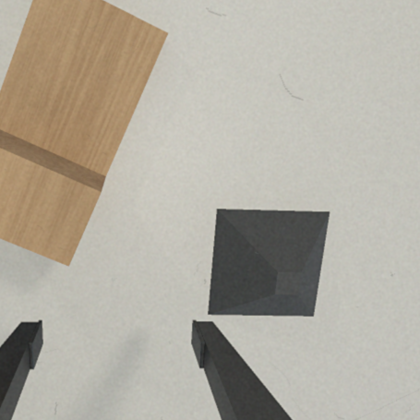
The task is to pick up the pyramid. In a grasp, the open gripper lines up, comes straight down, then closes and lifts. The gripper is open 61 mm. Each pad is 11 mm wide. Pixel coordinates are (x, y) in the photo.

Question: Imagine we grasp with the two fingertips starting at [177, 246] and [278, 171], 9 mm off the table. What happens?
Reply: The fingers miss it, and close on air.
